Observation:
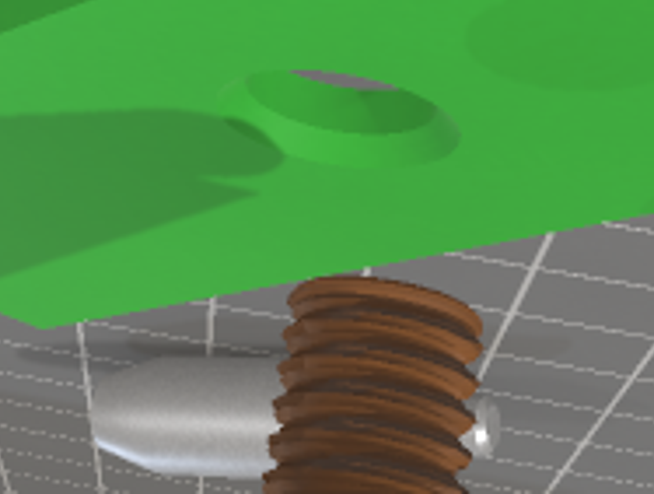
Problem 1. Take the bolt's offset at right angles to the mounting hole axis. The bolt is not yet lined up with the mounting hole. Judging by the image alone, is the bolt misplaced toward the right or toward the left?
Toward the right
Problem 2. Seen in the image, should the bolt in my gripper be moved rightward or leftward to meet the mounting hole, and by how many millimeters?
Leftward, 4 mm
